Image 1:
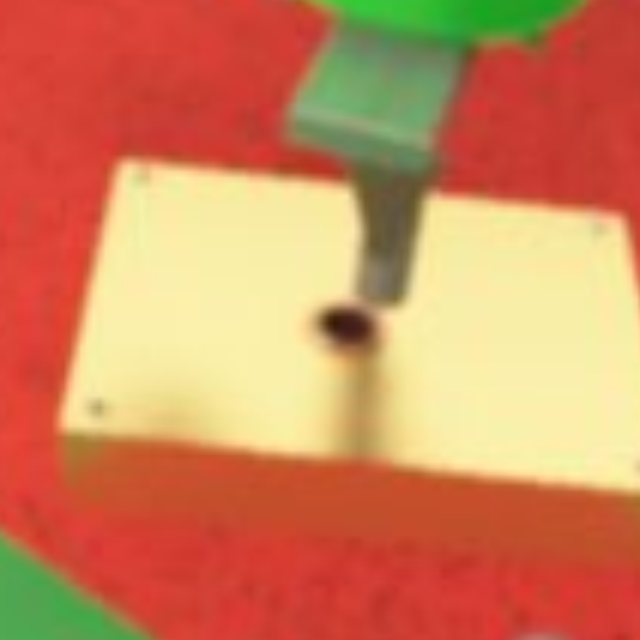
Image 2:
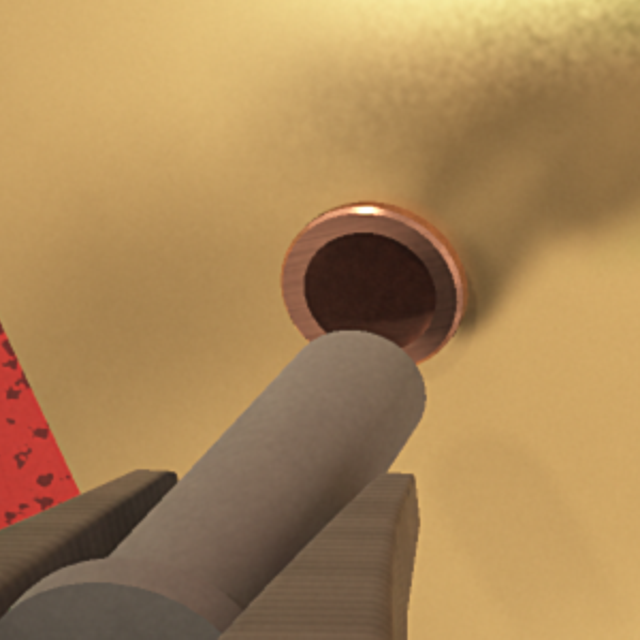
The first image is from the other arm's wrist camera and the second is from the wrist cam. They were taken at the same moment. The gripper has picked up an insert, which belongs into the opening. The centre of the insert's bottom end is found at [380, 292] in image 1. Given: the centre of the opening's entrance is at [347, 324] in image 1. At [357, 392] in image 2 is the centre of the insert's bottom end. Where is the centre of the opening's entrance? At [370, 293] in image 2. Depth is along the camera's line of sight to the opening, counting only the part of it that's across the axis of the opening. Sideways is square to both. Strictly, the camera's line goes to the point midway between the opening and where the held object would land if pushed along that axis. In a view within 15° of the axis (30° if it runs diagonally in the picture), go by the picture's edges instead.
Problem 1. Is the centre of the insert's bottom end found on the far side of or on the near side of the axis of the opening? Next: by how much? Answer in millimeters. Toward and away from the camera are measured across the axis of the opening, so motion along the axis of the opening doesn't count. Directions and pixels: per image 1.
1.3 mm to the far side

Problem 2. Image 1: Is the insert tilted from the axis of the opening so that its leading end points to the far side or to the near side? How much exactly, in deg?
1° to the near side
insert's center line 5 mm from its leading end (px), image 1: [383, 271]
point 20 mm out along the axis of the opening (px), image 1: [360, 243]
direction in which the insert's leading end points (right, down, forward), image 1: [-0.11, 0.86, 0.50]
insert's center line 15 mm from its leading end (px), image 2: [268, 505]
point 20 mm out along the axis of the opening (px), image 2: [251, 418]
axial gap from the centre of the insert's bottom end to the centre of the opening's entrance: 8.3 mm
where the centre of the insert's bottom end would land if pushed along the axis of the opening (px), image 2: [397, 342]
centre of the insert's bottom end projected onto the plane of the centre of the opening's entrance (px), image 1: [374, 325]

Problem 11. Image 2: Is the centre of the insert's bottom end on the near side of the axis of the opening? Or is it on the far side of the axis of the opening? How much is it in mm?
2.4 mm to the far side

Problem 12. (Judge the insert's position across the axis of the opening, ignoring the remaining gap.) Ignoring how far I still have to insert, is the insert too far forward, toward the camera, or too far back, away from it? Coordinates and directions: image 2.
It's too far back.
